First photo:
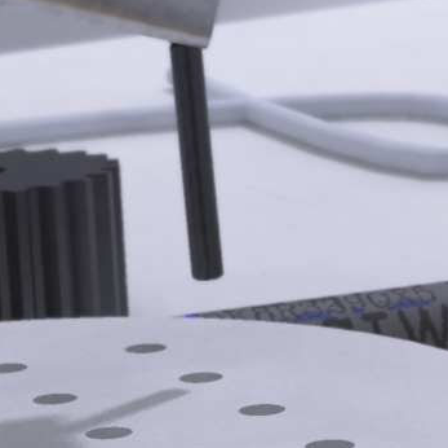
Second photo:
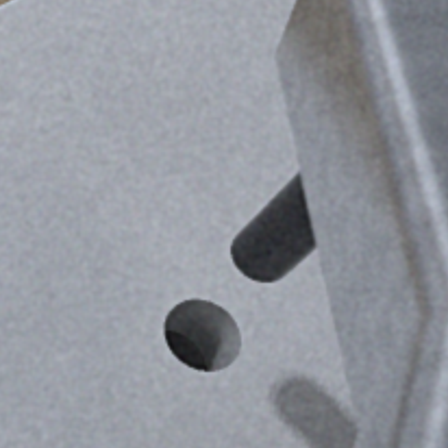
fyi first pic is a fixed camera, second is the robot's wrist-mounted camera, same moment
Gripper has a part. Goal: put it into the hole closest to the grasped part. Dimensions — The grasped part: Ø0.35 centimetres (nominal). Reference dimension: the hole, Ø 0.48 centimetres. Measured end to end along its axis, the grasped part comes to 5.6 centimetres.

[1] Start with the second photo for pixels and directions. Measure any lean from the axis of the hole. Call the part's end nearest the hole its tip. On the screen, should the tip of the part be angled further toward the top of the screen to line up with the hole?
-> No

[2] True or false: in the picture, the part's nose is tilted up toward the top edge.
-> True

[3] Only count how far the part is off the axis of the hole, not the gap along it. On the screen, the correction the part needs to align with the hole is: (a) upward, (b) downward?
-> (b) downward

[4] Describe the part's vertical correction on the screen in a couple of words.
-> Move it down

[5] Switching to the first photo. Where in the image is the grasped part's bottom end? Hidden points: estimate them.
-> (208, 278)

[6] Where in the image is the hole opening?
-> (200, 377)

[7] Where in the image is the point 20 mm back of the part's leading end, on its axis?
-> (189, 90)

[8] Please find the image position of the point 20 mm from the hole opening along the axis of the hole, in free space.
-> (190, 192)

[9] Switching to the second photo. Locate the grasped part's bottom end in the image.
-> (259, 256)

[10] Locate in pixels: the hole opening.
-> (202, 335)

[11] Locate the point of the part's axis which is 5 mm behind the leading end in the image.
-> (289, 228)

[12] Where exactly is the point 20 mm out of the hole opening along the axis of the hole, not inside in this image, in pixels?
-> (328, 220)

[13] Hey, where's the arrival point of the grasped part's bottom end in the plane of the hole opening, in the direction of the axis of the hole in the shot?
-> (198, 313)

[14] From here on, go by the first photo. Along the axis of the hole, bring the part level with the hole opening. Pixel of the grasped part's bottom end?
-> (213, 376)

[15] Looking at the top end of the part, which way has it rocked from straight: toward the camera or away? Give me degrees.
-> Away from the camera, 2°

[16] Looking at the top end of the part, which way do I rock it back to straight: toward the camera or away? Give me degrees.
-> Toward the camera, 2°
